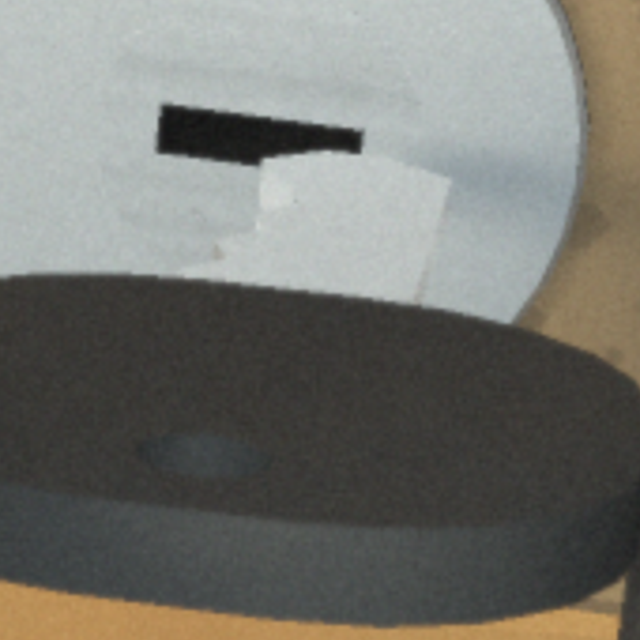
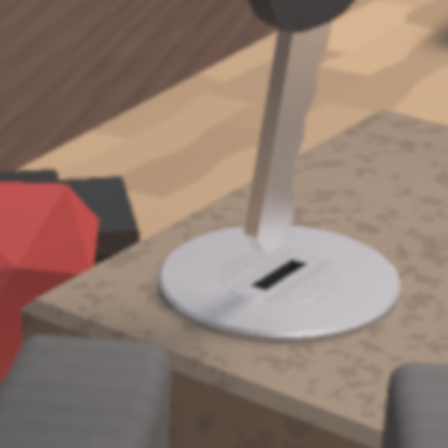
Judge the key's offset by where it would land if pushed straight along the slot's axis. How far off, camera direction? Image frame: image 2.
4.1 mm too close to the camera.
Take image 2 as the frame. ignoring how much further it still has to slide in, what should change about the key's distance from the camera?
make it farther
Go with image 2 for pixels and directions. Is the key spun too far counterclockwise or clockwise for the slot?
Counterclockwise
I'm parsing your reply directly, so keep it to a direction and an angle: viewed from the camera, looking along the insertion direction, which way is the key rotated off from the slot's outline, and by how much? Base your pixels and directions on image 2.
counterclockwise 2.8°
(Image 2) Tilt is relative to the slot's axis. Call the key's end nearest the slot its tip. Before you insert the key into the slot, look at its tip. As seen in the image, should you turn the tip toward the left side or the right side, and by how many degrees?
The right side, 7.2 degrees
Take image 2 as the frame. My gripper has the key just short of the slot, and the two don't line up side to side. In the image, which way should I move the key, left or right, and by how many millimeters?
Right, 1.7 mm
